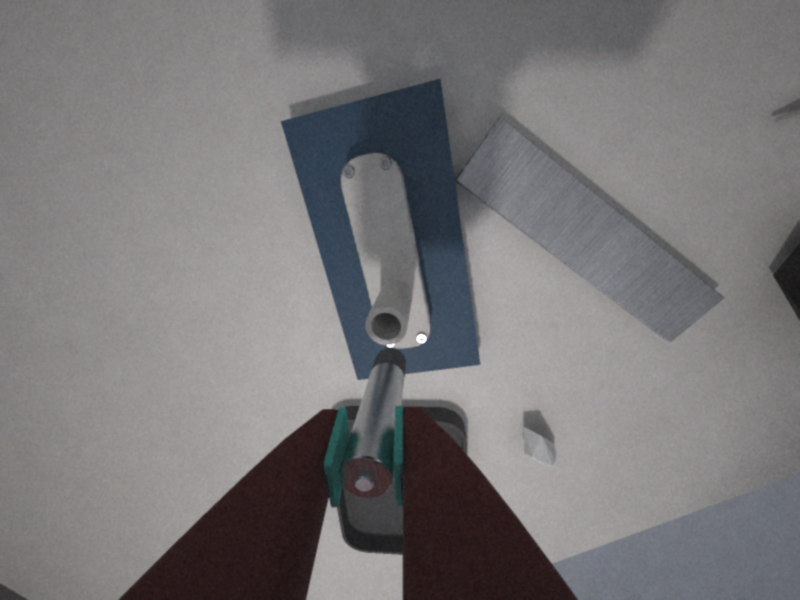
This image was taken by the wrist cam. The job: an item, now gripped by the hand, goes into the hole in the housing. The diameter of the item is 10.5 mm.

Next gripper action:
Tilt the item's rear end 2.6° farther from the camera, pivoting on its tip. Move the item 5.0 mm left and 1.7 mm closer to the camera. Then push it straight in.
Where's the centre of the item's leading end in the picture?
x=390, y=361
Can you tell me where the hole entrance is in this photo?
x=386, y=326
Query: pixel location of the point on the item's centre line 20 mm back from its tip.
x=382, y=399
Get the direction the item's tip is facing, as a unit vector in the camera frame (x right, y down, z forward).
[0.07, -0.29, 0.95]
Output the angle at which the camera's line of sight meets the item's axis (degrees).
30.8
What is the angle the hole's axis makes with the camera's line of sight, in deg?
27.3
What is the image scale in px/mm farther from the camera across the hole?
2.3
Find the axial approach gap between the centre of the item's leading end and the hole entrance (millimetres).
20.3
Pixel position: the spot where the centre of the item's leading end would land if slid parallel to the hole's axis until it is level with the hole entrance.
x=397, y=333
